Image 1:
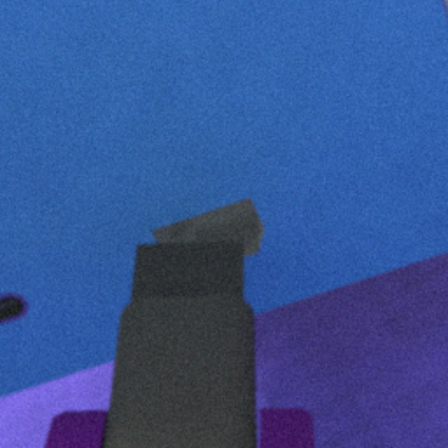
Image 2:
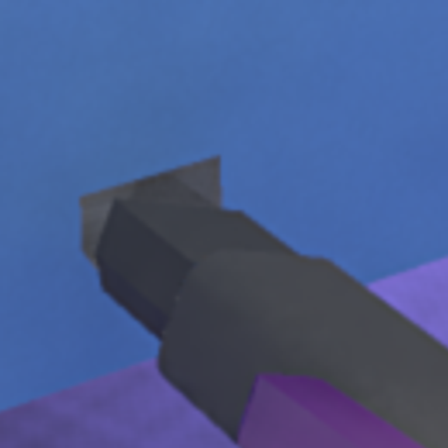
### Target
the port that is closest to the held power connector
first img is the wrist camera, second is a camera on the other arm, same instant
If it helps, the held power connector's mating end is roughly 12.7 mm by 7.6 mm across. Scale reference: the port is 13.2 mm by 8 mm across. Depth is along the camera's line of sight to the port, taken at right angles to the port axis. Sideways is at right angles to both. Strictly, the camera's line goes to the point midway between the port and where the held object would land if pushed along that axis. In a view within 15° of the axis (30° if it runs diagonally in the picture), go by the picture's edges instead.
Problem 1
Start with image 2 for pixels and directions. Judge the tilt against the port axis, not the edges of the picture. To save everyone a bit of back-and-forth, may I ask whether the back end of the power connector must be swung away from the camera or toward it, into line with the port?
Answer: Toward
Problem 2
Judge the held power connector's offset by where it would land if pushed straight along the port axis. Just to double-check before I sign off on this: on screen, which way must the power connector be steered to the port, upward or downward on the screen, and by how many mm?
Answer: Upward, 1.3 mm
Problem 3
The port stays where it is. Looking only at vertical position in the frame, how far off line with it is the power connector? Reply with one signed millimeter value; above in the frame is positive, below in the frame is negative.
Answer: -1.3 mm
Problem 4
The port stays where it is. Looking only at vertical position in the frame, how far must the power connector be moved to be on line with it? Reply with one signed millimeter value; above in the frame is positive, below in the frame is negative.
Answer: +1.3 mm
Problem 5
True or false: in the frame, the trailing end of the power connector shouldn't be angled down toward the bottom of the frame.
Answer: True
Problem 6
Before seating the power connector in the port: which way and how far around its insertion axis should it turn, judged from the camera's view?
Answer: counterclockwise 21°
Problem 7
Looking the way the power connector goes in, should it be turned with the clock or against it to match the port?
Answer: Against it
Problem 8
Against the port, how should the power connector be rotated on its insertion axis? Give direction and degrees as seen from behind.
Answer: Anticlockwise 21°
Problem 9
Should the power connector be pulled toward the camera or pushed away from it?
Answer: pushed
